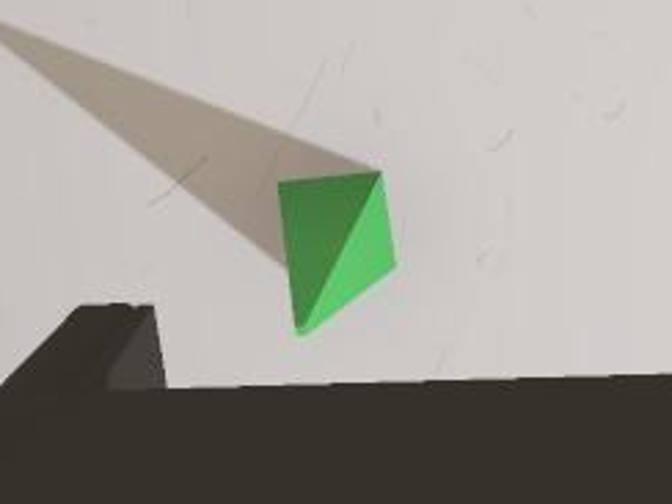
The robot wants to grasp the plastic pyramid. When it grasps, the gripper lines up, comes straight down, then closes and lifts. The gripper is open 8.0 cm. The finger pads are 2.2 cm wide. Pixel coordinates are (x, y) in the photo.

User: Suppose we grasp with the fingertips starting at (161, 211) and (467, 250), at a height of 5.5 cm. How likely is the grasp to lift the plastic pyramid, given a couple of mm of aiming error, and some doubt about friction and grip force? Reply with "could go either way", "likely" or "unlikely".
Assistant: unlikely
